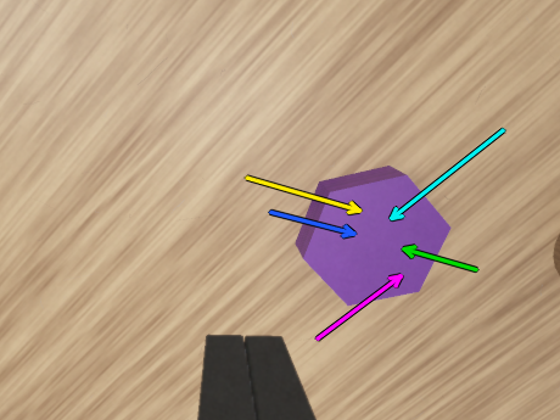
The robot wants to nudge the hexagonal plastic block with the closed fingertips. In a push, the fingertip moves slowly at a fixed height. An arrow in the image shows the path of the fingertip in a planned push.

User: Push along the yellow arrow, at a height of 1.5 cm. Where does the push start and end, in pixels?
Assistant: From (247, 177) to (359, 210)

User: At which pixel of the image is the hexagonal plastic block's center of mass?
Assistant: (368, 235)

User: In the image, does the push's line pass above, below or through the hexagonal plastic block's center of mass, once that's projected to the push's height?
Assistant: Above it

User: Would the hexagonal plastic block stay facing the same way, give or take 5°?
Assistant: No.
